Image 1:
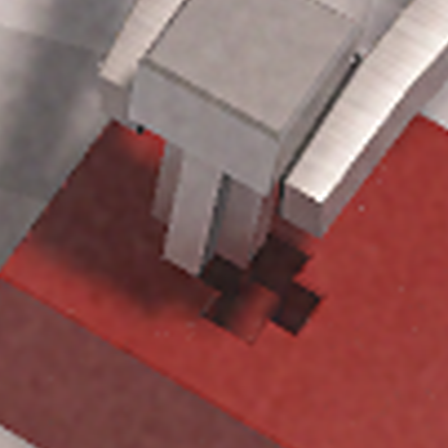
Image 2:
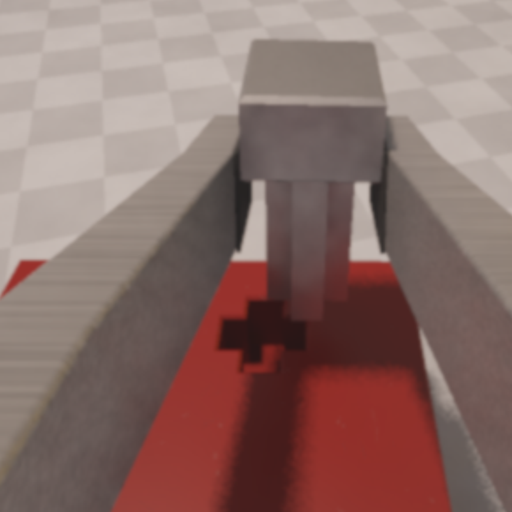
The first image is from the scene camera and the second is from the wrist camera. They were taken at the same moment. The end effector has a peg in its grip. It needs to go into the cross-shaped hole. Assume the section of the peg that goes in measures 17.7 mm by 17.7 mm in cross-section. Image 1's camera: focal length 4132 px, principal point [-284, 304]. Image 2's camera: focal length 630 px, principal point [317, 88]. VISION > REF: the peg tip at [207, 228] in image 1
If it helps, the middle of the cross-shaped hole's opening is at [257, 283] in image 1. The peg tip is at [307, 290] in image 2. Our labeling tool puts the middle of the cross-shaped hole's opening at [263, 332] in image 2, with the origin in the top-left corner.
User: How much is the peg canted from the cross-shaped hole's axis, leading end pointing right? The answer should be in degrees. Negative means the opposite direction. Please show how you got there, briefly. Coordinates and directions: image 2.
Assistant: Leading end at [307, 290]
50 mm back along its center line: [312, 97]
If it were straight, that would be at [307, 100]
The difference has a component of 4.8 px right
At about 5.34 px/mm, that's 4.8 / 5.34 = 0.9 mm
Its top leans asin(0.9 / 50) = 1° that way, so its leading end points left
So: -1

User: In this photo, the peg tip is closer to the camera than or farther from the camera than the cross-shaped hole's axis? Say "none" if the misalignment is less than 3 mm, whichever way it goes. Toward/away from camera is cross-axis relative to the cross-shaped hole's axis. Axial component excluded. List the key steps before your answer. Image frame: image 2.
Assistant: Image 2: leading end at [307, 290], cross-shaped hole at [263, 332]
Image 1: leading end at [207, 228], cross-shaped hole at [257, 283]
Let g be the gap along the axis, d the offset away from image 2's camera, and s the offset to the right in image 2
s ≈ 10.2 mm
In image 2 it looks 8.0 mm out along the axis: 0.63 g + 0.77 d - 0.04 s = 8.0
In image 1 it looks 6.1 mm out along the axis: 0.51 g - 0.84 d + 0.18 s = 6.1
Solving: g = 11.2 mm, d = 1.7 mm
So: none

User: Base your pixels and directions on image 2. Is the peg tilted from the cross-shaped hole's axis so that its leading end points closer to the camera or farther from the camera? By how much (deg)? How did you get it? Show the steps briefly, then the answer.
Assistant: Leading end at [307, 290]
50 mm back along its center line: [312, 97]
If it were straight, that would be at [307, 100]
The difference has a component of 2.7 px farther from the camera
At about 2.75 px/mm, that's 2.7 / 2.75 = 1.0 mm
Its top leans asin(1.0 / 50) = 1° that way, so its leading end points closer to the camera
So: 1° closer

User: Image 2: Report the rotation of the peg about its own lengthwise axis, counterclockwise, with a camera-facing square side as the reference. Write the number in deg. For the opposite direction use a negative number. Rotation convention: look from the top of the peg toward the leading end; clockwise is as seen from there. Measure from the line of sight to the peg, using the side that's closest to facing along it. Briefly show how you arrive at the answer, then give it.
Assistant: Across its leading end, its midline runs from [269, 289] to [344, 290]
Square to the camera, that would run from [269, 289] to [344, 291]
So it's rolled about 1° counterclockwise
So: 1

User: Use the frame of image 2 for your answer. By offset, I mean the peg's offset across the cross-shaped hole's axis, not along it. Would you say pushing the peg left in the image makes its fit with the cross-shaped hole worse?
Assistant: No
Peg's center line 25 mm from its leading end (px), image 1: [226, 149]
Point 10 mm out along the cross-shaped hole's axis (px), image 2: [261, 302]
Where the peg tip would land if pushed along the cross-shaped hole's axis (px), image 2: [307, 324]
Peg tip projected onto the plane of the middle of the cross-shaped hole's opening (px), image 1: [198, 262]

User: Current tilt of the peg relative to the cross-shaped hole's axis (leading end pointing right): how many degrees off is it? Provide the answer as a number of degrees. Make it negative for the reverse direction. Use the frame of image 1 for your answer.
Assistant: 1

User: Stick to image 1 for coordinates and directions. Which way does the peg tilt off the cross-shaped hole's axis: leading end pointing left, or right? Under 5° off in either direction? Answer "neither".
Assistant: neither
